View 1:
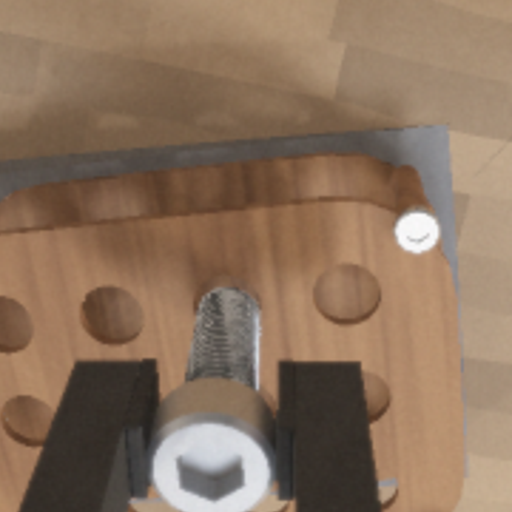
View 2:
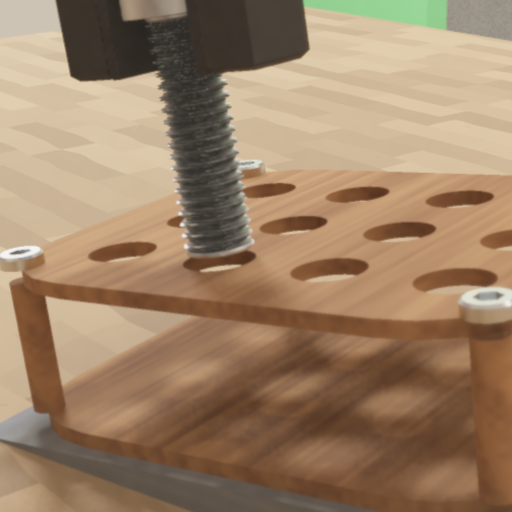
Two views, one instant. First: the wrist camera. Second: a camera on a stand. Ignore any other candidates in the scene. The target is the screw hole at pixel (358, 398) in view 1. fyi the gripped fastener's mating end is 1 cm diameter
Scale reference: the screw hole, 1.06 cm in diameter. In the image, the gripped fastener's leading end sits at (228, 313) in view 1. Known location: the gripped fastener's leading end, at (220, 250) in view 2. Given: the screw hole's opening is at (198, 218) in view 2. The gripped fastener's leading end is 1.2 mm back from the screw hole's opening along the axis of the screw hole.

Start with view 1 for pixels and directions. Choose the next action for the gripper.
Tilt the gripped fastener's rear end 3° left, pivoting on its tip. Move the gripped fastener 21.4 mm right and 14.1 mm away from the camera. Then guide it straight in.
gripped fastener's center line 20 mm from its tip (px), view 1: (221, 378)
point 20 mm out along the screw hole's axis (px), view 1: (360, 469)
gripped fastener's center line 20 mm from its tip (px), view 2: (196, 109)
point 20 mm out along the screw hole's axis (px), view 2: (181, 94)
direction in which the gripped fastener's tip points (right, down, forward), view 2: [0.15, 0.94, 0.31]
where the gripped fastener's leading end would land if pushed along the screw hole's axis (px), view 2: (221, 258)
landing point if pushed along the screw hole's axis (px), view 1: (229, 310)
